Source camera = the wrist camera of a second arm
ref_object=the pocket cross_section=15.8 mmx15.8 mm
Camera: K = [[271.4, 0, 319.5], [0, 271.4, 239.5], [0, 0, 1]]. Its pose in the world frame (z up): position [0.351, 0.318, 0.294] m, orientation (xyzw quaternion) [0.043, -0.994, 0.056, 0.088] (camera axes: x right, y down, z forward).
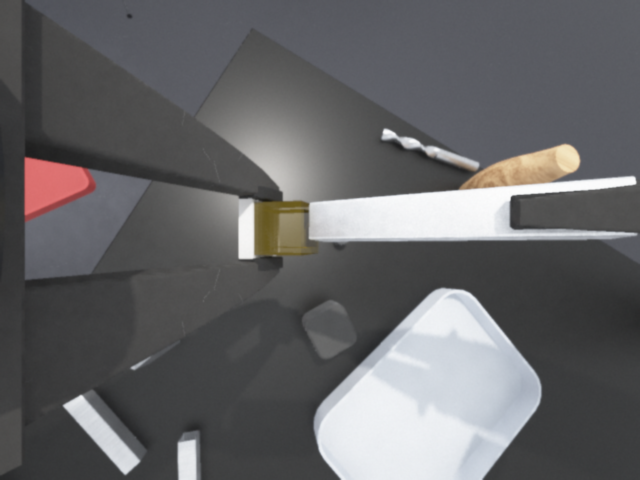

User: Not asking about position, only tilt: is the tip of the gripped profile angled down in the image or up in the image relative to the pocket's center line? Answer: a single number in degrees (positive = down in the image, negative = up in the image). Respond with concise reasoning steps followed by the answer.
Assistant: Tip at (317,222)
50 mm back along its center line: (447,217)
If it were straight, that would be at (446,220)
The difference has a component of 2.5 px up in the image
At about 2.82 px/mm, that's 2.5 / 2.82 = 0.9 mm
Its back end leans asin(0.9 / 50) = 1° that way, so its tip points down in the image
Final answer: 1

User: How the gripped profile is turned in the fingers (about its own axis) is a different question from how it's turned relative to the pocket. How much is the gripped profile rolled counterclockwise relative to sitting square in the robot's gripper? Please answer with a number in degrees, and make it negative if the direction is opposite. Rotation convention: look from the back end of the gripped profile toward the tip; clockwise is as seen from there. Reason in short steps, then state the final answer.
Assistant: Across its tip, its midline runs from (317,240) to (318,205)
Square in the fingers, that would run from (319,240) to (316,205)
So it's rolled about 12° clockwise
Final answer: -12

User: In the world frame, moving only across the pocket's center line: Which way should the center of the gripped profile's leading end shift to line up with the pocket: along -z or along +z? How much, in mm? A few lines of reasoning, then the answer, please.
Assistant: Move down in the image ≈ 2.6 mm, along [-0.12, 0.98, -0.15]
Move farther from the camera ≈ -0.1 mm, along [-0.46, -0.19, -0.87]
z: 2.6 × -0.15 + -0.1 × -0.87 = -0.3 mm
Final answer: 0.3 mm -z

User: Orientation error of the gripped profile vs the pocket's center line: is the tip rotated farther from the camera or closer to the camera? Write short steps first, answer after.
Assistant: If it were straight, the gripped profile would be seen about 71° from end-on
It's seen about 63° from end-on
Its back end leans 71 - 63 = 8° closer to the camera, so its tip points farther from the camera
Final answer: farther

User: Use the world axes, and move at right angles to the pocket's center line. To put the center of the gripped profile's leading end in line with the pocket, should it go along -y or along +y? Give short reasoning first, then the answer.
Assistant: Move down in the image ≈ 2.6 mm, along [-0.12, 0.98, -0.15]
Move farther from the camera ≈ -0.1 mm, along [-0.46, -0.19, -0.87]
y: 2.6 × 0.98 + -0.1 × -0.19 = 2.6 mm
Final answer: +y

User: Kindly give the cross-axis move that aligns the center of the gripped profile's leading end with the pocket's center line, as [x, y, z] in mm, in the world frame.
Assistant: [-0.3, 2.5, -0.3]

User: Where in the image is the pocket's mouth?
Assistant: (310,229)

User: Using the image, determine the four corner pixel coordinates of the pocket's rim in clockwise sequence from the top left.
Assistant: (303,208), (316,212), (316,247), (303,247)

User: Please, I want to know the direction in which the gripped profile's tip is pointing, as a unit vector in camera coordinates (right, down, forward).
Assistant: [-0.89, 0.01, 0.45]

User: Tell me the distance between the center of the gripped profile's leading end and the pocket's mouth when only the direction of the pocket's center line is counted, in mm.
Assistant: 3.3

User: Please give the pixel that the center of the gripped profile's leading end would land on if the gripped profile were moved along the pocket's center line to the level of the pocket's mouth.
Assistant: (310,223)
